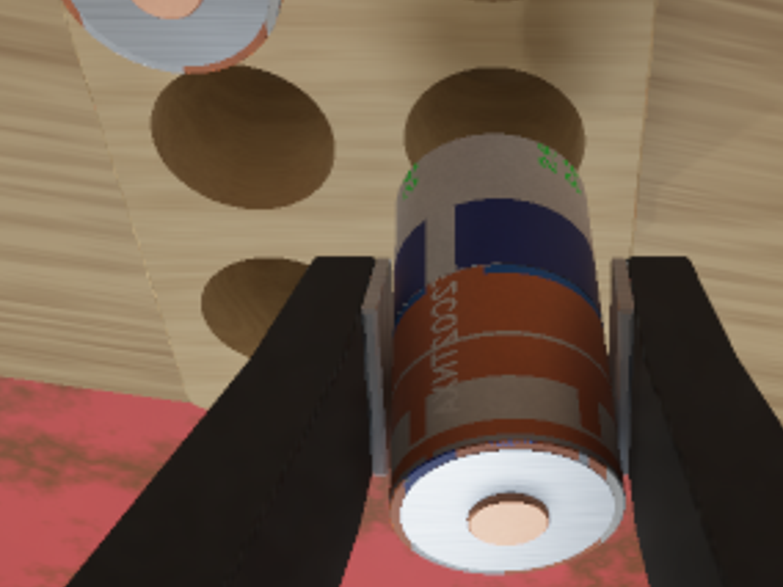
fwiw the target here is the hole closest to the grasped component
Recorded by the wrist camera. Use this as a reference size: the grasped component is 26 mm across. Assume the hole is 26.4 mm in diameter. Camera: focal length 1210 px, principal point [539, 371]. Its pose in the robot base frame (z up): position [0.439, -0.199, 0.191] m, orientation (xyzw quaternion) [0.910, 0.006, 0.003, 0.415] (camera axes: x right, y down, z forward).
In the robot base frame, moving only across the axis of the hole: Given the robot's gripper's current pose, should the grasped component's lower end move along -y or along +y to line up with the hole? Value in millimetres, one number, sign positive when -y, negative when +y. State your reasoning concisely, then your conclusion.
Move right ≈ 0.1 mm, along [1.00, -0.04, 0.00]
Move farther from the camera ≈ 1.3 mm, along [-0.04, -1.00, 0.00]
y: 0.1 × -0.04 + 1.3 × -1.0 = -1.3 mm
Final answer: 1.3
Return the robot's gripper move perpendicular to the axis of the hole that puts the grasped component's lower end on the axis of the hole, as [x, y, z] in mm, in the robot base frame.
[0.1, -1.3, 0.0]
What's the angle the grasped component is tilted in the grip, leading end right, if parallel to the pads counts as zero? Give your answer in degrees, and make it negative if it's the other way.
-4
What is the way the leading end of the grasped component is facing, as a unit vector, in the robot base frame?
[-0.06, 0.01, -1.00]
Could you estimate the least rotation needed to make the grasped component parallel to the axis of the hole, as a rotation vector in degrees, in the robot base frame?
[0, -4, 0]
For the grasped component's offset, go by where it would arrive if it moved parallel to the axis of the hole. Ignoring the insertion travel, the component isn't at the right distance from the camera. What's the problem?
It's too close to the camera.
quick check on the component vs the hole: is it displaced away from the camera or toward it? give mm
toward the camera, 1.3 mm
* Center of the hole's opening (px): [494, 143]
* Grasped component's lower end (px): [491, 208]
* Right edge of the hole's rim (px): [585, 147]
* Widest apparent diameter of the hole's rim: 181 px
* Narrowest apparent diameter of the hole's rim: 144 px
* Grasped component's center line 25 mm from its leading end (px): [499, 344]
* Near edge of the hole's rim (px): [497, 67]
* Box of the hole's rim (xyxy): [404, 67, 585, 211]
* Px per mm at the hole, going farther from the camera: 5.5
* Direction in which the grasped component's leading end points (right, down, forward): [-0.06, -0.76, 0.65]
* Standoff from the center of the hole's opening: 15.5 mm
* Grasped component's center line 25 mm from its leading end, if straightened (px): [486, 344]
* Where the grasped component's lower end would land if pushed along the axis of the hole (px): [494, 136]
